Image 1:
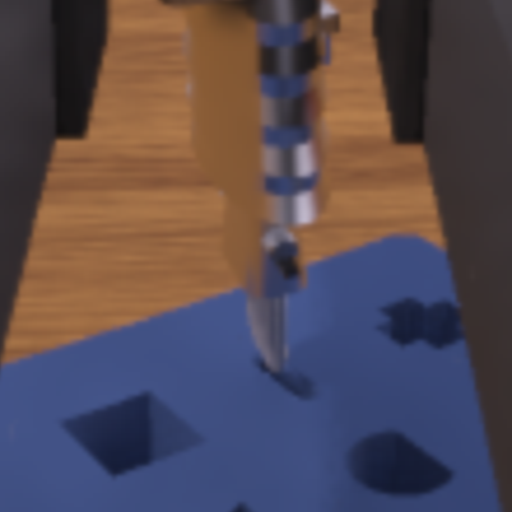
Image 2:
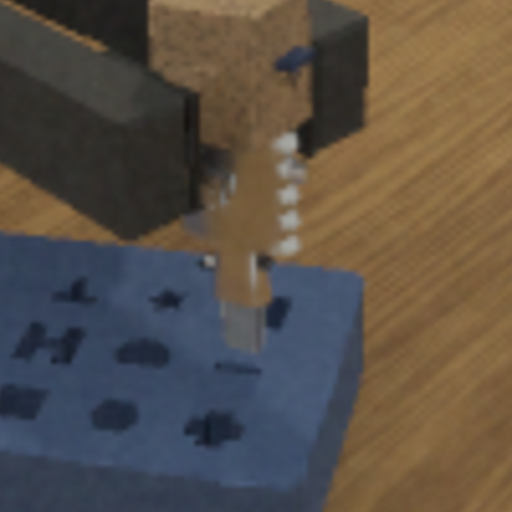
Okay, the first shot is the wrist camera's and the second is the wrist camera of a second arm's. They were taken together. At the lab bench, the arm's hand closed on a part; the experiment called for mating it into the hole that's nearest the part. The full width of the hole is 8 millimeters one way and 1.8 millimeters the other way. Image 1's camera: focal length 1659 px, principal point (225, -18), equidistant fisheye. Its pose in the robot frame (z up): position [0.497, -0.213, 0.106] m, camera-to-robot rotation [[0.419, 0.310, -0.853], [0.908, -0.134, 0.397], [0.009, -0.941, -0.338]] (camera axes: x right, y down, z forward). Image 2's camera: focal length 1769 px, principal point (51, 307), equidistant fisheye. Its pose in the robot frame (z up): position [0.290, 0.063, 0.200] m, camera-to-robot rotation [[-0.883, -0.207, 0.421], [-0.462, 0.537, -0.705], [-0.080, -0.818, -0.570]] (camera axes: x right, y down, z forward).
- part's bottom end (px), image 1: (268, 353)
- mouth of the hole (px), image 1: (286, 375)
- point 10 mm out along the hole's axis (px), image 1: (289, 282)
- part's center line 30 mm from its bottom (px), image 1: (253, 61)
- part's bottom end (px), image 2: (243, 348)
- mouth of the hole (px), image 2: (238, 367)
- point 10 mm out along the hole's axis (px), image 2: (237, 318)
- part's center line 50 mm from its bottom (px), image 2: (231, 66)
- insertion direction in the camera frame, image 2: [0.08, 0.82, 0.57]
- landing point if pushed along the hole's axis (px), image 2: (243, 361)
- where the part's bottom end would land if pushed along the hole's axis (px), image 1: (267, 379)
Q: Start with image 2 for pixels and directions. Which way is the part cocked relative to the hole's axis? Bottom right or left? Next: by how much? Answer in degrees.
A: right, 1°
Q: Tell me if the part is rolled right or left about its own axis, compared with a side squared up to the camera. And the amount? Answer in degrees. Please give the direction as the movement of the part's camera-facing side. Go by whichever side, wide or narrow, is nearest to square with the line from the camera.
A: Hard to tell from this view: probably between 44° left and 1° left. A closer look or another angle would help.
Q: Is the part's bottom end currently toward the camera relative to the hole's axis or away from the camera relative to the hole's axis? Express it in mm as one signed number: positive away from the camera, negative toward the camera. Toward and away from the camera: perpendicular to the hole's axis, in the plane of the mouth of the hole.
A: 1.6
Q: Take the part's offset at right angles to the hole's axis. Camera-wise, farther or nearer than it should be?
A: Farther
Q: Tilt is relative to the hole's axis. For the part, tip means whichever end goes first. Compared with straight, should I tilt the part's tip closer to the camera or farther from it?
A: Farther from the camera.
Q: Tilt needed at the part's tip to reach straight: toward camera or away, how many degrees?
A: Away, 6°
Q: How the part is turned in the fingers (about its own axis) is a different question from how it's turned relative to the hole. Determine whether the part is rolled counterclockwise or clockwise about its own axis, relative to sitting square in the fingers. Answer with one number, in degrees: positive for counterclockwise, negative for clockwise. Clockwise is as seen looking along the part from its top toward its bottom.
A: 18
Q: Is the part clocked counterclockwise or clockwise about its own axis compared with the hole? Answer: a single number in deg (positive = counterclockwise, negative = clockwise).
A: -17
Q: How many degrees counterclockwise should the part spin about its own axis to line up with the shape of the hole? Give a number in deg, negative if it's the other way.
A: 17
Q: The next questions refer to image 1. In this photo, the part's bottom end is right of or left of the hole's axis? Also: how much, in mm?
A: left, 1.7 mm
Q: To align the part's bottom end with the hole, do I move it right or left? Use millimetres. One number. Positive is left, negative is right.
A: -1.7
